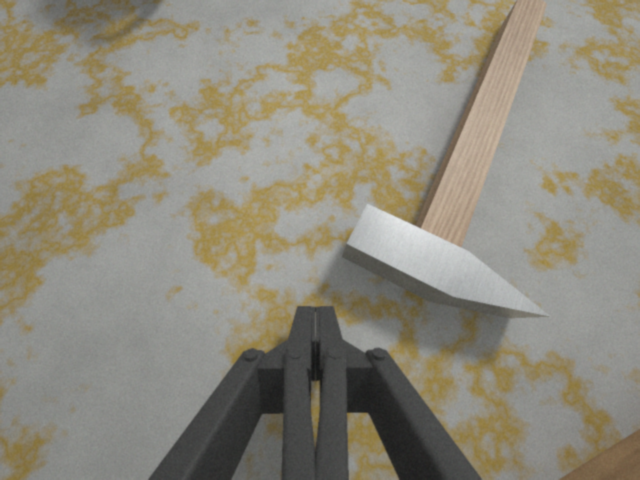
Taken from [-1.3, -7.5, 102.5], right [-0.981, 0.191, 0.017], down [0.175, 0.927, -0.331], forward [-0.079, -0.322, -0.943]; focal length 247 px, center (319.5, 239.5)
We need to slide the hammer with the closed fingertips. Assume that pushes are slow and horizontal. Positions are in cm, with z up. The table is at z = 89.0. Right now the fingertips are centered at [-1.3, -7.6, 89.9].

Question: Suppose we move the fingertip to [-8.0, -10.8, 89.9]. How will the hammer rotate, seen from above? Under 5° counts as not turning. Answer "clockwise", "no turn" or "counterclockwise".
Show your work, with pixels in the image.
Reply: The push goes from [315, 324] to [427, 239].
In the image, it goes mostly right.
The center of mass is at [431, 236].
The push's line passes through the center of mass.
Pushing right, through the center of mass, slides it with almost no turn.
Answer: no turn
